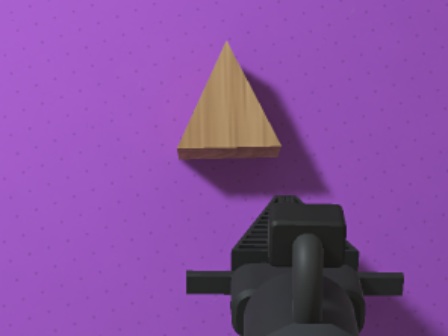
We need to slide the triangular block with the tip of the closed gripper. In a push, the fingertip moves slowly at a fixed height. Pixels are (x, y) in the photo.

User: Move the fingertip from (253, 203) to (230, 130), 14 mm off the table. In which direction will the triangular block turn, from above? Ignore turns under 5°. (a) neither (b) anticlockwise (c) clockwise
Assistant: a
